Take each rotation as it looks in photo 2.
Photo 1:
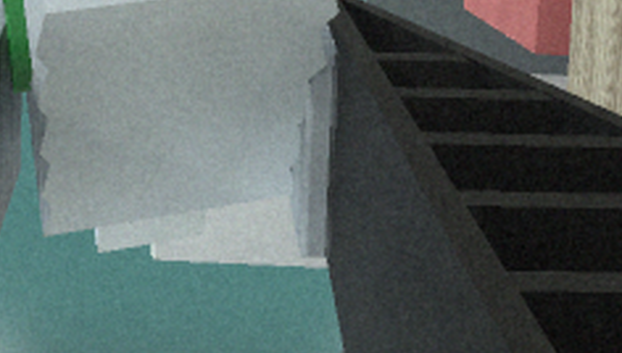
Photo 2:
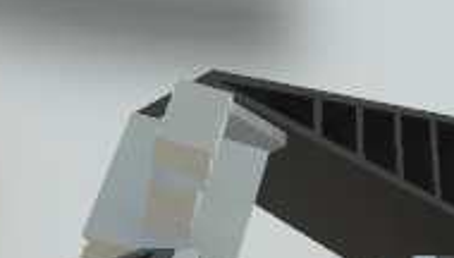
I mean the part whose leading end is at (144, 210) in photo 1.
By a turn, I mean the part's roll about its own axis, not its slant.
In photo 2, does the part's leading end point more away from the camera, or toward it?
toward

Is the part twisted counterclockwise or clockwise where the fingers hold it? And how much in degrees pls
12 deg clockwise

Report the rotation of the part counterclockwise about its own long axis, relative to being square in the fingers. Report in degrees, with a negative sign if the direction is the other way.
-12

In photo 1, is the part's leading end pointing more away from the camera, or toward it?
away
